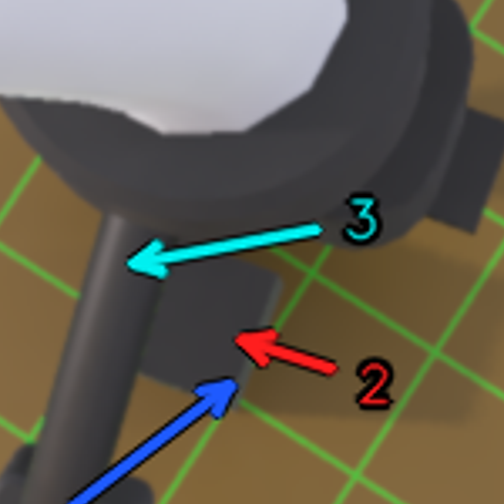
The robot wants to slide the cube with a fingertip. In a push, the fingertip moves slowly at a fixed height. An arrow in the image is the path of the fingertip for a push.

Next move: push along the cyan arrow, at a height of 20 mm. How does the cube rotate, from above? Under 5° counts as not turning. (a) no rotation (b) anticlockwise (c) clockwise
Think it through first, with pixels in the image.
The push goes from (316, 229) to (133, 263).
In the image, it goes mostly left.
The center of mass is at (191, 320).
The push's line passes above the center of mass.
Pushing left, above the center of mass, turns it counterclockwise.
Answer: b
